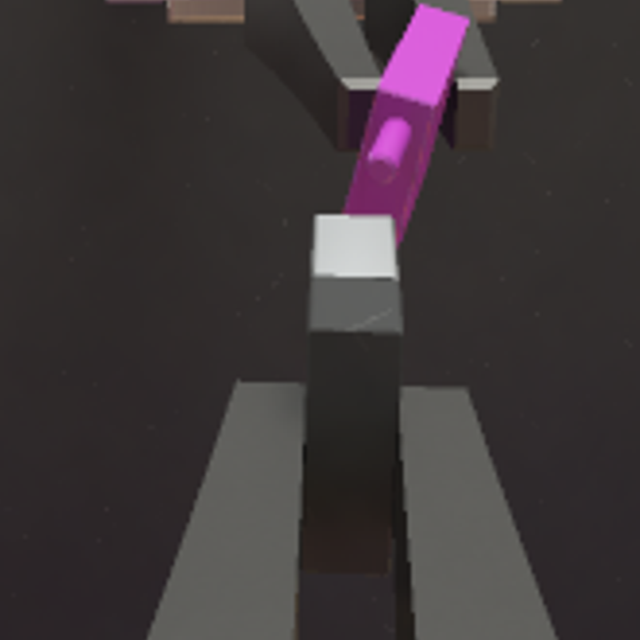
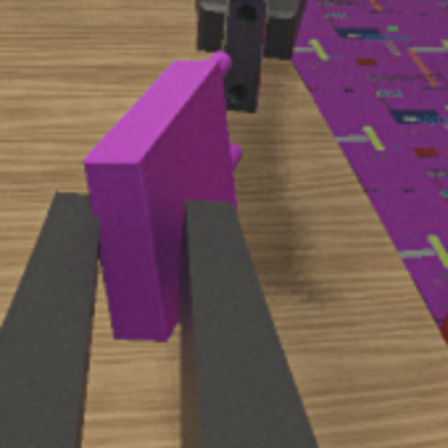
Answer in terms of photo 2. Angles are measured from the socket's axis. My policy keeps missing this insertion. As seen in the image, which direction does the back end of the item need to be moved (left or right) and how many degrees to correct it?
Right, 10 degrees
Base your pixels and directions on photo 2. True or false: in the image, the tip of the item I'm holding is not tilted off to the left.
True
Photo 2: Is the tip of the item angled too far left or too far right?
Too far right
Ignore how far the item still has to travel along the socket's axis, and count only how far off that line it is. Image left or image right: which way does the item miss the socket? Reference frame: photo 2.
Image left
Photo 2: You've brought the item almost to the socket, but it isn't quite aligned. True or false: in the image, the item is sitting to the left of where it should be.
True
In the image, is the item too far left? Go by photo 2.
Yes
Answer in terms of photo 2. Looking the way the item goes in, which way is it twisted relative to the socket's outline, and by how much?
Counterclockwise, 12°
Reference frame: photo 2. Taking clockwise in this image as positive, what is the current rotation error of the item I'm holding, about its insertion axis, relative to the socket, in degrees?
-12°
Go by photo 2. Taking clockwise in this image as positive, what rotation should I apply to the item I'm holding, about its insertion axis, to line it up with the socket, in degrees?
+12°
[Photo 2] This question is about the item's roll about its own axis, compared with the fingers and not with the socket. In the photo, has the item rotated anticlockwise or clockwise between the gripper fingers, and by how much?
It has rotated 12° anticlockwise between the fingers.
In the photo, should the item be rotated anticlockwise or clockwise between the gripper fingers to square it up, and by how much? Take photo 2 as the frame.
It should be rotated 12° clockwise between the fingers.
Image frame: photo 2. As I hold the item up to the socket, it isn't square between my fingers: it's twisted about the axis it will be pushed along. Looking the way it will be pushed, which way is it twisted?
Counterclockwise
